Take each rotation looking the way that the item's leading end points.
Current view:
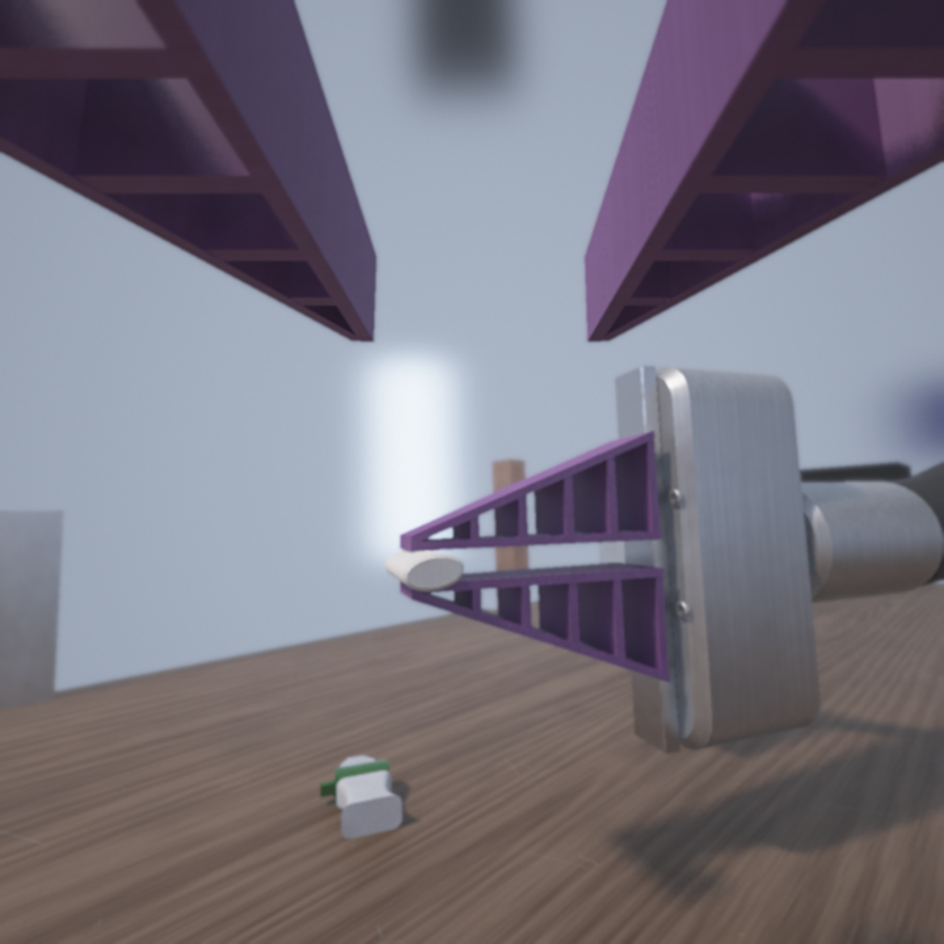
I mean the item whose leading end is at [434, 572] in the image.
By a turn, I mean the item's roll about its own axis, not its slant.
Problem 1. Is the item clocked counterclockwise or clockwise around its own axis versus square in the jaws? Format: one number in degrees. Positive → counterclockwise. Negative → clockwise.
-7.0
